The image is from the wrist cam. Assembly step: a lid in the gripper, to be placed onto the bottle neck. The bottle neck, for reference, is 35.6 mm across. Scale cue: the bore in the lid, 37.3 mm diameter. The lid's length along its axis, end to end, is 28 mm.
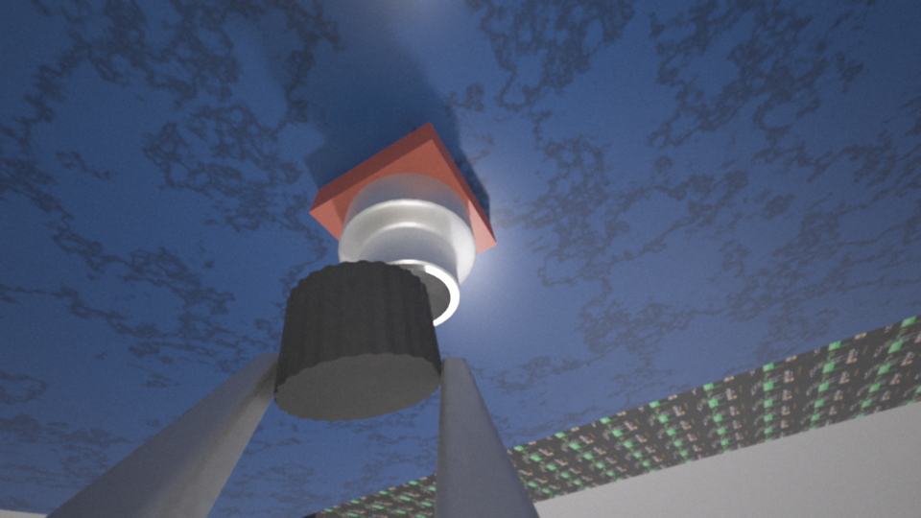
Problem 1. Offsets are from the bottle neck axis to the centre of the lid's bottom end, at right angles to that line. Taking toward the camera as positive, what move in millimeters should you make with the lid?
-2.1 mm
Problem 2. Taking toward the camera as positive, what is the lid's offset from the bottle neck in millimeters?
2.1 mm
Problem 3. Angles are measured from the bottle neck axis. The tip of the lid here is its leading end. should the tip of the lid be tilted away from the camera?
yes
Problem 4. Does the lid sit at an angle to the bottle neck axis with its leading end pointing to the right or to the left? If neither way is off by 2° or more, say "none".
Left
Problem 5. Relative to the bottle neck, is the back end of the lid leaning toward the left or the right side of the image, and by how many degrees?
Toward the right side, 8 degrees
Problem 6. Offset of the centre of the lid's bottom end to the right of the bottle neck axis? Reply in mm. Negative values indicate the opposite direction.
-15.0
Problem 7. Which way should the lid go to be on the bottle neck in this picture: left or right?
right
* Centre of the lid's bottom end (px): (361, 305)
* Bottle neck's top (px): (408, 300)
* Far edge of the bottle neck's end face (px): (404, 331)
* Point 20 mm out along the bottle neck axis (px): (408, 351)
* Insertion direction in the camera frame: [-0.09, -0.66, 0.75]
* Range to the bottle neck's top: 11.6 cm
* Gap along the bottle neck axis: 4.9 mm
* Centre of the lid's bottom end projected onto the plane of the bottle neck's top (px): (363, 293)
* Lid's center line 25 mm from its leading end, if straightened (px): (350, 378)
